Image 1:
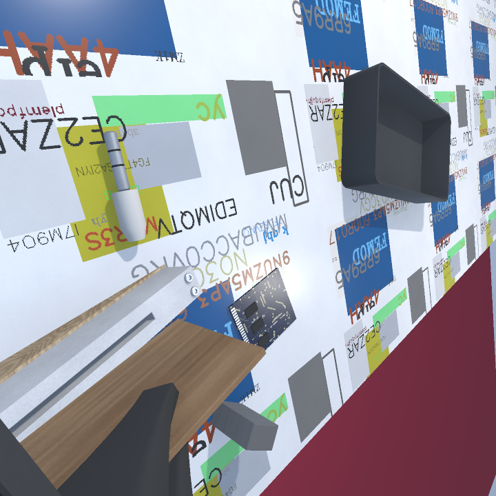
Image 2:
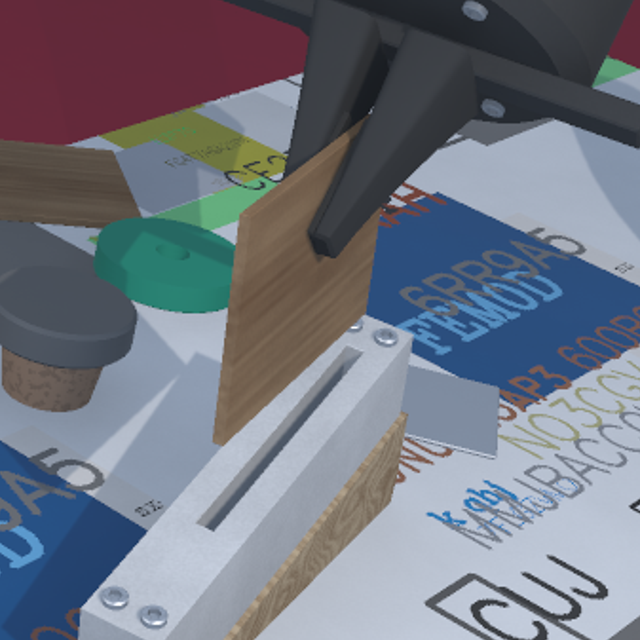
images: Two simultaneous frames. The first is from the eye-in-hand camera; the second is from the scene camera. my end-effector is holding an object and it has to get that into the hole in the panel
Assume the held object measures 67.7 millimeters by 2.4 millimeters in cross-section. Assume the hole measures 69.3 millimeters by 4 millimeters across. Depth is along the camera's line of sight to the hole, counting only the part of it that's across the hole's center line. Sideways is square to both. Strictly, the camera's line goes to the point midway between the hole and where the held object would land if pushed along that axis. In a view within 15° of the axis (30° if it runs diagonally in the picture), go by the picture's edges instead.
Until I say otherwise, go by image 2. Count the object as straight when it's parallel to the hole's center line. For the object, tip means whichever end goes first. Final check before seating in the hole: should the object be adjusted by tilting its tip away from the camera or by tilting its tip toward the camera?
It should be adjusted by tilting its tip 9° away from the camera.

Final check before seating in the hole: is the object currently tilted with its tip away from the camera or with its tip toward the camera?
It is tilted with its tip 9° toward the camera.

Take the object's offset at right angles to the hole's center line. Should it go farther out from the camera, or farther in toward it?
Farther in toward the camera, 0.6 mm.

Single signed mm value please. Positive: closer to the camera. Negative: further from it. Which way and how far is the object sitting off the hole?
-0.6

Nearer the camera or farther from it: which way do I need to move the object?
Nearer the camera.
